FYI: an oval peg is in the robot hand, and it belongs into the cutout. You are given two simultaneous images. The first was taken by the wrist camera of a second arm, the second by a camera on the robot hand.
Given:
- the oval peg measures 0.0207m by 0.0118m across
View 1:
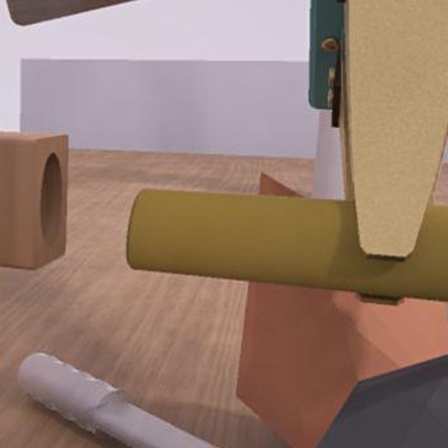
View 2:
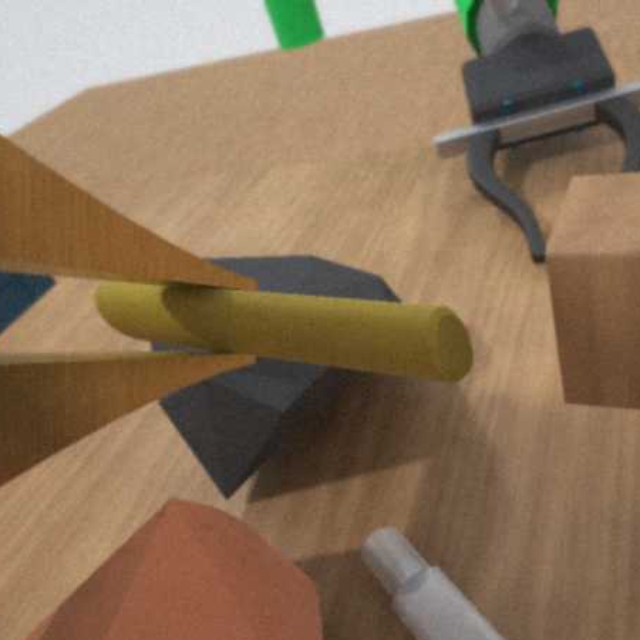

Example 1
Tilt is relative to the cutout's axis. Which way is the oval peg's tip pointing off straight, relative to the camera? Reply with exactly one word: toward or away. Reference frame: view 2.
toward

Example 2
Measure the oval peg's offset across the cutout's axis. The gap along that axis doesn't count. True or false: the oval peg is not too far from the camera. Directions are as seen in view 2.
True

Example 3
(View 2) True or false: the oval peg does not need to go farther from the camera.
False

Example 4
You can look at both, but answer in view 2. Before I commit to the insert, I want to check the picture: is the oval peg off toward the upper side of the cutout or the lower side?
It's off toward the lower side in the picture.

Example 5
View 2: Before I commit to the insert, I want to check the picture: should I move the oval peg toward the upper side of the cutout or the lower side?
Move it toward the upper side in the picture.

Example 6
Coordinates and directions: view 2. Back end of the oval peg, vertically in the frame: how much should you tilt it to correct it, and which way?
3°, down

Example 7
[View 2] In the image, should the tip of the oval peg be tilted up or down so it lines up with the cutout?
up
